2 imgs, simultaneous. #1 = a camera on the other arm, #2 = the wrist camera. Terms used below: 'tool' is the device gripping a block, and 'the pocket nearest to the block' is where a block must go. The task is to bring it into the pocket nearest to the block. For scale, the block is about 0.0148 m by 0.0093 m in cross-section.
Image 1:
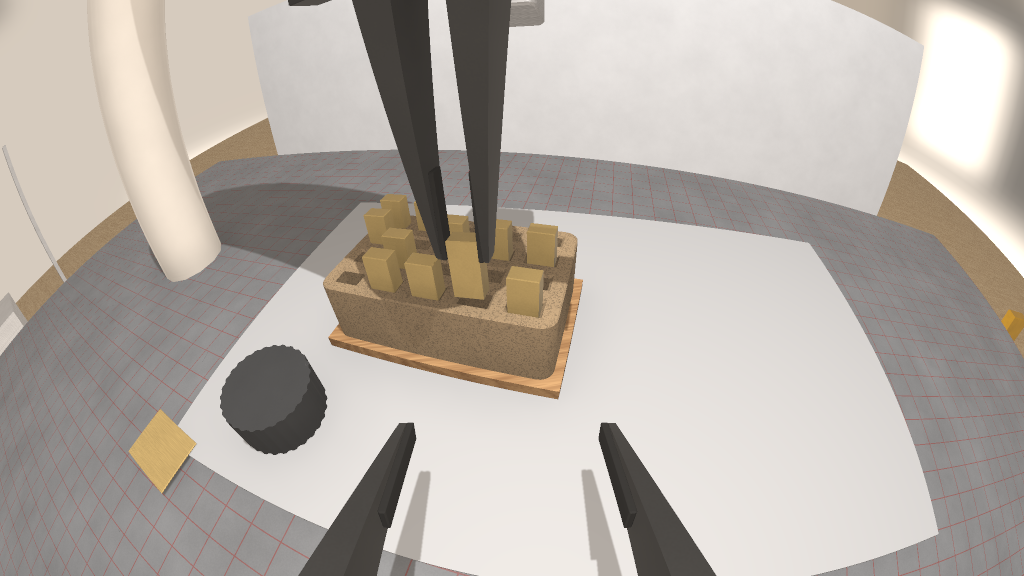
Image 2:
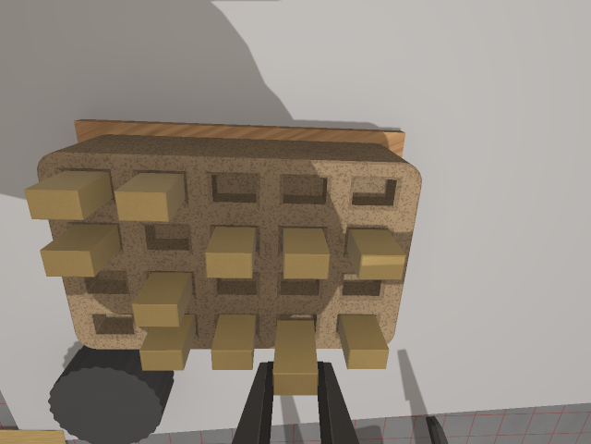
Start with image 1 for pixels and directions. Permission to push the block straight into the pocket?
Not yet. Tilt the block's back end 5° towards the camera, pivoting on its tip. Roll it 2° clockwise, as seen from its back end. Shift the block 1 mm right and 1 mm towards the camera. Then push it straight in.
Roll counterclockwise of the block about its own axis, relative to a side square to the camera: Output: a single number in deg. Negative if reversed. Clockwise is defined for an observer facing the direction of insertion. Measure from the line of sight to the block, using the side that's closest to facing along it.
-23
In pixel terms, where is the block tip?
(472, 293)
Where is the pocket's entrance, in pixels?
(474, 297)
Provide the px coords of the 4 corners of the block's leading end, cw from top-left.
(461, 286), (488, 289), (483, 299), (455, 297)
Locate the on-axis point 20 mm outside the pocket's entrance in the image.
(470, 264)
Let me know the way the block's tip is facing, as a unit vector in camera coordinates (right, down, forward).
[0.06, 0.82, 0.56]
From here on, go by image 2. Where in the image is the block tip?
(295, 329)
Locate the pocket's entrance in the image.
(298, 326)
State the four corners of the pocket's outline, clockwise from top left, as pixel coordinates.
(279, 316), (317, 317), (315, 336), (279, 336)
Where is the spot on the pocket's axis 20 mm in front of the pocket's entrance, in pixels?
(301, 362)
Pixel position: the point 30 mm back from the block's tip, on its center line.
(295, 383)
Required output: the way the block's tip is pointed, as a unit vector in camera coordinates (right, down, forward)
[0.00, -0.31, 0.95]
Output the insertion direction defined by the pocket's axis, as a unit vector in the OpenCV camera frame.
[-0.05, -0.38, 0.92]
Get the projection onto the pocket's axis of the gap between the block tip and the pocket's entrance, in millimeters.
2 mm
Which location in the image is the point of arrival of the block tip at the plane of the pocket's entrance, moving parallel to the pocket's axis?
(295, 325)
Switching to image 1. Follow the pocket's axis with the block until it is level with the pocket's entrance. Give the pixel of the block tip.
(472, 296)
